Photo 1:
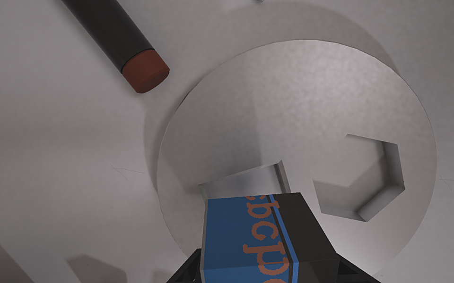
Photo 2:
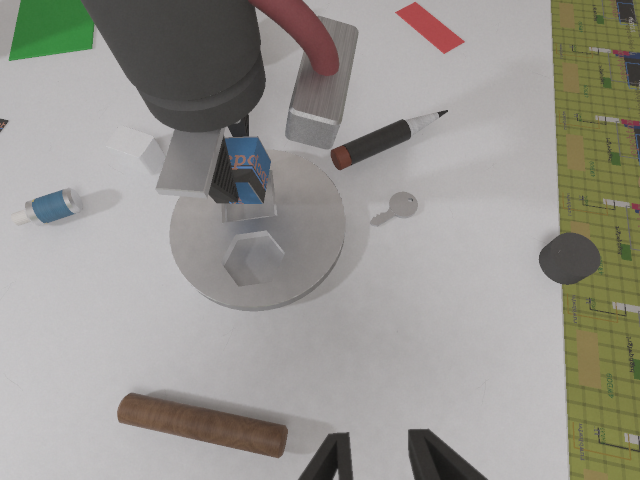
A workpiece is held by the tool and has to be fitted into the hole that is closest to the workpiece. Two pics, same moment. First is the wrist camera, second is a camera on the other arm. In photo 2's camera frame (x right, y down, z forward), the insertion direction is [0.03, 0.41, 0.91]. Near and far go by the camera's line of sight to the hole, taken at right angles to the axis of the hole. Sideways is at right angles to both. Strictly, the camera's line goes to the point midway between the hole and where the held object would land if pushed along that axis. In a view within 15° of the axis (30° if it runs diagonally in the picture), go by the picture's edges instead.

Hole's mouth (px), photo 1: (251, 210)
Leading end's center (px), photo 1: (253, 232)
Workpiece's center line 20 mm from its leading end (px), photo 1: (263, 278)
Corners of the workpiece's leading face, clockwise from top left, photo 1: (205, 199), (300, 192), (295, 260), (213, 267)
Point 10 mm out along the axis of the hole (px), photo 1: (253, 222)
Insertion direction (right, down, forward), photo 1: [0.02, -0.21, 0.98]
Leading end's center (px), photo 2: (244, 182)
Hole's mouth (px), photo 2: (247, 195)
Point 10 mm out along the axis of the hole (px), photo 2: (245, 189)
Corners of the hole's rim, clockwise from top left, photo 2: (222, 178), (269, 172), (274, 213), (224, 220)
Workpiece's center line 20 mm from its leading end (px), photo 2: (233, 167)
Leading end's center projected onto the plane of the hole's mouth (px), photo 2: (249, 194)
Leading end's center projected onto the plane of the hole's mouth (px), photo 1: (250, 209)

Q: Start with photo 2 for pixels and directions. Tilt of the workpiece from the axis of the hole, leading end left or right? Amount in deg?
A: Right, 9 deg

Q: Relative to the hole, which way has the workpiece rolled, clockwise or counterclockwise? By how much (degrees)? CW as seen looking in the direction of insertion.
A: Clockwise, 14 deg

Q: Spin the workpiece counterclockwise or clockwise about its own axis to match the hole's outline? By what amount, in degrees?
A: Counterclockwise, 14 deg

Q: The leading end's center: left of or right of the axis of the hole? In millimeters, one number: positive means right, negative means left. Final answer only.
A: 1.0

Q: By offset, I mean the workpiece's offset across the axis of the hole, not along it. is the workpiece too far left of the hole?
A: no
